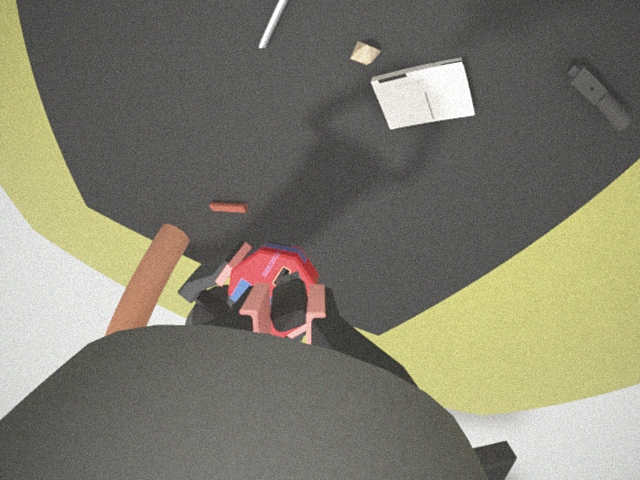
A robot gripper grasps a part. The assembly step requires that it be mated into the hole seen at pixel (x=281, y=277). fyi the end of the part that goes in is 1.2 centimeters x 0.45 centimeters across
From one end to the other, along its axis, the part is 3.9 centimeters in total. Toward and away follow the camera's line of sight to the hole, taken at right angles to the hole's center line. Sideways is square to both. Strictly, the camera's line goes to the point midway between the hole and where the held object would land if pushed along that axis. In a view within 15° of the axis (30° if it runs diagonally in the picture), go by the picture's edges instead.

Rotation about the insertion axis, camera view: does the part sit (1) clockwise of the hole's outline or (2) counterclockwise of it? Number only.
1
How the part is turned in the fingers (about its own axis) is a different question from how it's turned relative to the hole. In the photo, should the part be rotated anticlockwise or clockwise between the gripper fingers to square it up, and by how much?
It should be rotated 23° clockwise between the fingers.
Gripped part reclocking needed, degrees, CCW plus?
-23°
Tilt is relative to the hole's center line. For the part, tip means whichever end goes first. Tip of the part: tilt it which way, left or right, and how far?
11° to the right
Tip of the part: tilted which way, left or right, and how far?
11° to the left
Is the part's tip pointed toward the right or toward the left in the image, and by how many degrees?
Toward the left, 11°
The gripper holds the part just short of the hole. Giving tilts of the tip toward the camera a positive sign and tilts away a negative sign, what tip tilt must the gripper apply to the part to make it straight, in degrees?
-6°
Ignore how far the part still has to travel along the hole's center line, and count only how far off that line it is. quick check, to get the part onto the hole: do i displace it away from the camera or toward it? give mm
away from the camera, 10.3 mm
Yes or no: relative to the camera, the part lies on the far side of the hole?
No
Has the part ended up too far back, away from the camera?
No
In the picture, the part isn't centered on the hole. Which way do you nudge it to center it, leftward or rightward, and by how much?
Leftward, 3.6 mm
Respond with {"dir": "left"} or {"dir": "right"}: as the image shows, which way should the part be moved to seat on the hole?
{"dir": "left"}
